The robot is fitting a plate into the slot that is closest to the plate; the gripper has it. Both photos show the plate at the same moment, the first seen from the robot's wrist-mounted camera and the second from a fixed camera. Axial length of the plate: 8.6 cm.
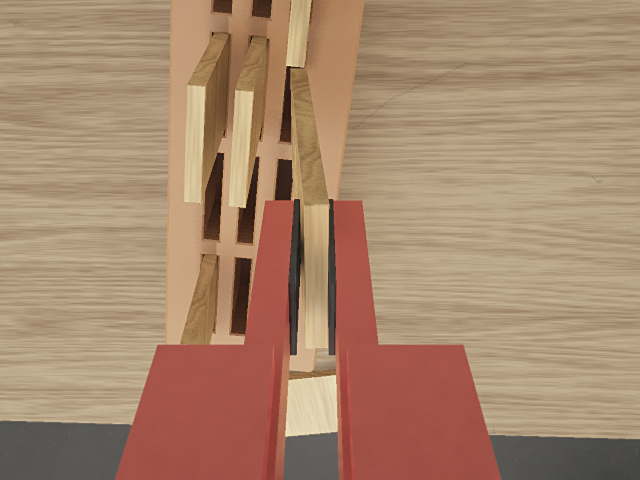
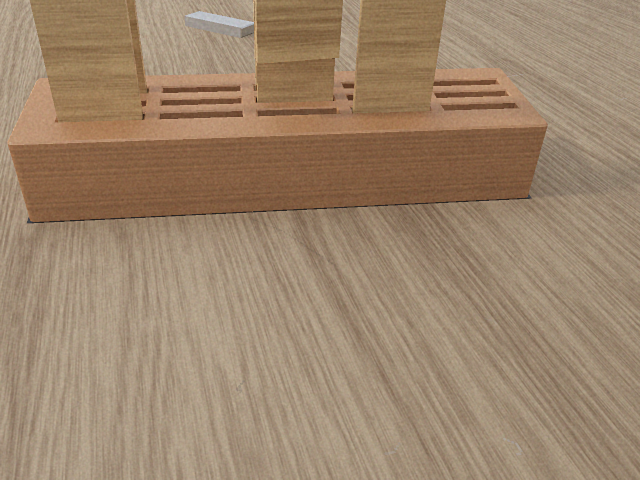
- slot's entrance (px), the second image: (298, 111)
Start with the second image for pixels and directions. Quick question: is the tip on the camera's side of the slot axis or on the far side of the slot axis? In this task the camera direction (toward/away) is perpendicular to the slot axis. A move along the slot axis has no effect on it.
camera's side
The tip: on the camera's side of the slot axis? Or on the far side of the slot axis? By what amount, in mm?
camera's side, 3 mm
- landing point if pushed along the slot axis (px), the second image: (296, 114)
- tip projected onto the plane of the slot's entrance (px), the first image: (300, 97)
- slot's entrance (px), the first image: (292, 94)
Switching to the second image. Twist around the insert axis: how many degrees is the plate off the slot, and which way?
6°, counterclockwise
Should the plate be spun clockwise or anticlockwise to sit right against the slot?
clockwise
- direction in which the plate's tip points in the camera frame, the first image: [-0.06, -0.48, 0.87]
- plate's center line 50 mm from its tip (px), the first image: (307, 197)
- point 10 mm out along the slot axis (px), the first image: (291, 104)
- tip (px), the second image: (297, 58)
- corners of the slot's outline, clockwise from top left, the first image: (288, 41), (307, 43), (296, 143), (279, 142)
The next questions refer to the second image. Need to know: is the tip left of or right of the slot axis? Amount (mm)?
0 mm
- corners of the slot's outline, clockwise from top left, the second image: (257, 109), (336, 106), (338, 113), (258, 115)
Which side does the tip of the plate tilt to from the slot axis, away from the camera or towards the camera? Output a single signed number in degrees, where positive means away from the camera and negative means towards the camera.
4
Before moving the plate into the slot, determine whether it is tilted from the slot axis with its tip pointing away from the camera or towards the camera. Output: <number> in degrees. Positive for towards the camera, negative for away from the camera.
-4
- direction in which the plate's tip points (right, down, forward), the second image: [-0.04, 0.75, 0.66]
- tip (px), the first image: (299, 122)
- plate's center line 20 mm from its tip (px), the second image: (298, 6)
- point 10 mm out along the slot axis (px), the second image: (298, 88)
